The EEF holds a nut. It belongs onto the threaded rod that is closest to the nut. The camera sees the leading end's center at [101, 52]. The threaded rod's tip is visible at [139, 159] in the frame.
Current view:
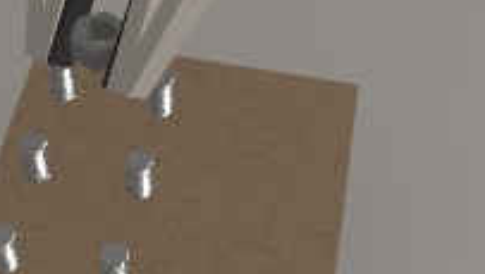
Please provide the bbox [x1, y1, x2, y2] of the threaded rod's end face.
[126, 148, 153, 169]
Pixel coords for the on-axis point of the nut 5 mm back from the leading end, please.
[99, 31]
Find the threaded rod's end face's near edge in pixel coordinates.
[140, 169]
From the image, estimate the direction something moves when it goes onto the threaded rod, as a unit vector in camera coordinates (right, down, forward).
[-0.03, 0.50, 0.87]
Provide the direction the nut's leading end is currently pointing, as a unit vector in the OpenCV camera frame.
[0.00, 0.51, 0.86]
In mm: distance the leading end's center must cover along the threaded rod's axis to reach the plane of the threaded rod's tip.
27.9 mm
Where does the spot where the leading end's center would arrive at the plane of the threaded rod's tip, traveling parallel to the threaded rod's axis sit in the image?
[105, 153]
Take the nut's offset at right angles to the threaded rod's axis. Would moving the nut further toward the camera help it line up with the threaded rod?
Yes
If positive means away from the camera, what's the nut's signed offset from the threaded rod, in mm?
+1.7 mm
